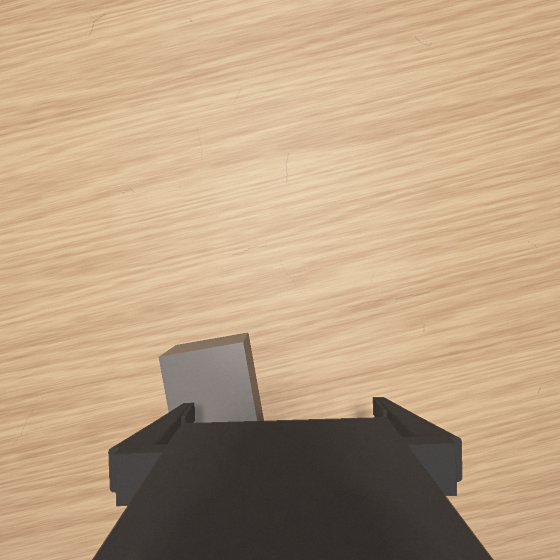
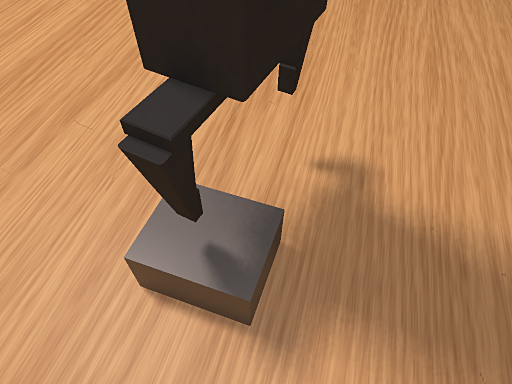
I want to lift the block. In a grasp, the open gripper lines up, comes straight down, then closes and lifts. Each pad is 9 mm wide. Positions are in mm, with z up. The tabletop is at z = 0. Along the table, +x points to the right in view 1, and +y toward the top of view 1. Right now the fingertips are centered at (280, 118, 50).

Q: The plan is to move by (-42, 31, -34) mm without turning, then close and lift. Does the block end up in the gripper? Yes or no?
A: No

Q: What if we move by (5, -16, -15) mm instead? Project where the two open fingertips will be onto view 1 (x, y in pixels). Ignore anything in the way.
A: (211, 427) and (372, 422)

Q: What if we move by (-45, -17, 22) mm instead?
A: (75, 472) and (281, 465)

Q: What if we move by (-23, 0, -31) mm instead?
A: (169, 388) and (317, 384)

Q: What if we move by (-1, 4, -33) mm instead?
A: (208, 380) and (355, 375)

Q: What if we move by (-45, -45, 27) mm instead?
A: (69, 548) and (282, 541)

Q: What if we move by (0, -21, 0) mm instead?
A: (195, 453) and (372, 448)
